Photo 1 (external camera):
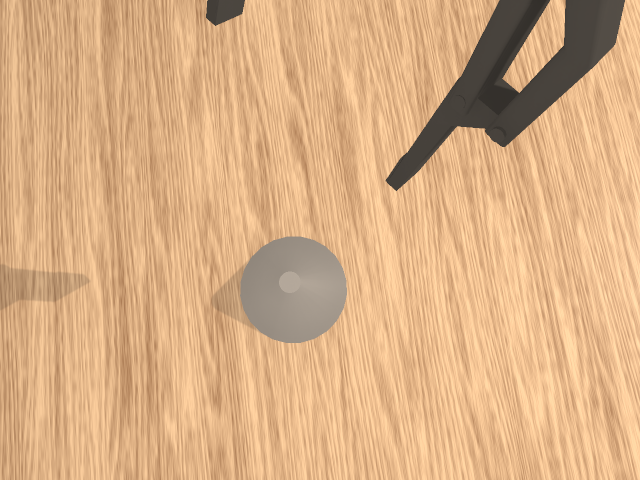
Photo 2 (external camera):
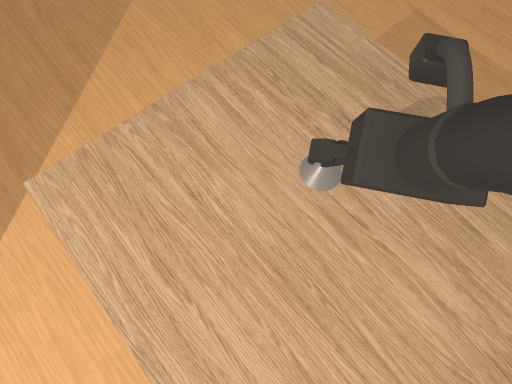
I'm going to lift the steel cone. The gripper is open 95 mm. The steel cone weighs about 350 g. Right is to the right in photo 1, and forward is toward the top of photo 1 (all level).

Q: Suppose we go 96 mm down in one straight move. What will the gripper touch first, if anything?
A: Nothing
